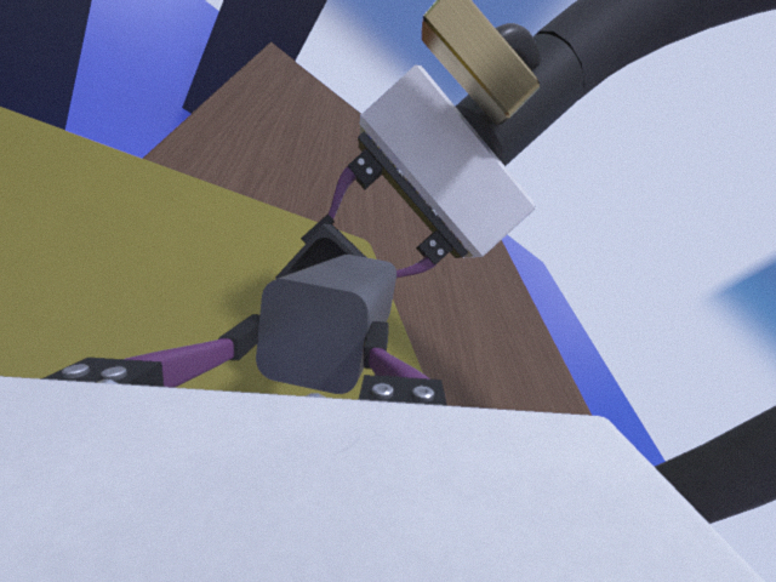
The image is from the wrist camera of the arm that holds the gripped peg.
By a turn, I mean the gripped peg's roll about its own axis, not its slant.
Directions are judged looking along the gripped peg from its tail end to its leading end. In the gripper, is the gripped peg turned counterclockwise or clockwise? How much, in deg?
Clockwise, 7°
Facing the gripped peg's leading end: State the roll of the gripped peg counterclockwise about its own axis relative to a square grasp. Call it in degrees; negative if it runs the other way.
7
